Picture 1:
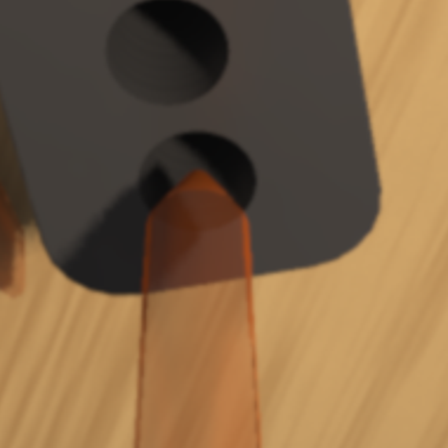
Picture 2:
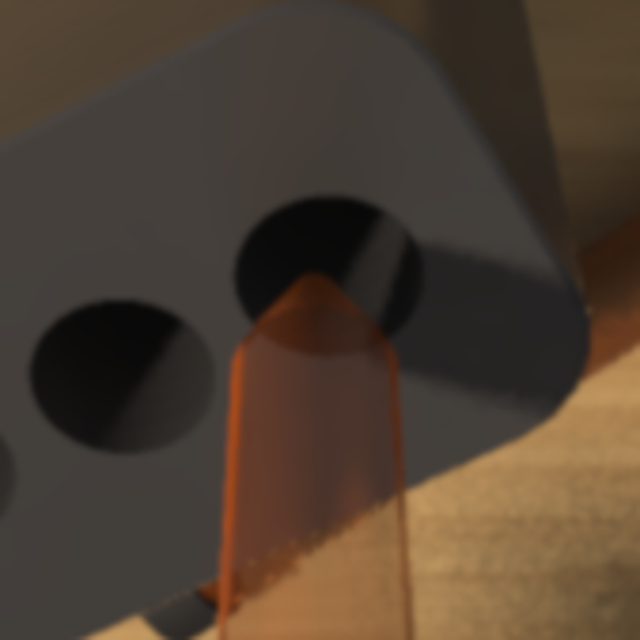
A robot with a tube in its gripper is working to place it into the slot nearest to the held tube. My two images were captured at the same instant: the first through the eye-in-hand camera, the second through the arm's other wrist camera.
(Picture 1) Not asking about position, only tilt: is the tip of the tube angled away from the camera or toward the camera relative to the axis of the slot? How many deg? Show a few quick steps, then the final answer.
If it were straight, the tube would be seen about 34° from end-on
It's seen about 34° from end-on
Its tail end leans 34 - 34 = 0°
=> 0°
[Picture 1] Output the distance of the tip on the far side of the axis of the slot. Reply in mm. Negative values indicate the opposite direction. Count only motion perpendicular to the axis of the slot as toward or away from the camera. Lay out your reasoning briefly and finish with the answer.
Picture 1: tip at [197, 180], slot at [197, 181]
Picture 2: tip at [314, 290], slot at [329, 277]
Let g be the gap along the axis, d the offset away from picture 1's camera, and s the offset to the right in picture 1
s ≈ 0.0 mm
In picture 1 it looks -0.2 mm out along the axis: 0.56 g + 0.83 d = -0.2
In picture 2 it looks 0.8 mm out along the axis: 0.55 g - 0.26 d - 0.8 s = 0.8
Solving: g = 1.0 mm, d = -0.9 mm
=> -0.9
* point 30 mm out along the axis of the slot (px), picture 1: [197, 380]
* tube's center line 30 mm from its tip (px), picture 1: [197, 380]
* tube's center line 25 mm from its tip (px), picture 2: [315, 547]
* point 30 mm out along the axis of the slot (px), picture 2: [333, 592]
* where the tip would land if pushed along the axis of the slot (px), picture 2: [314, 281]
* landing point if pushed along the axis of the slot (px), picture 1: [197, 174]
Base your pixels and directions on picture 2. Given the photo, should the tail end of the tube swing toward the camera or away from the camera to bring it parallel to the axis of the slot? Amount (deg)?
0°
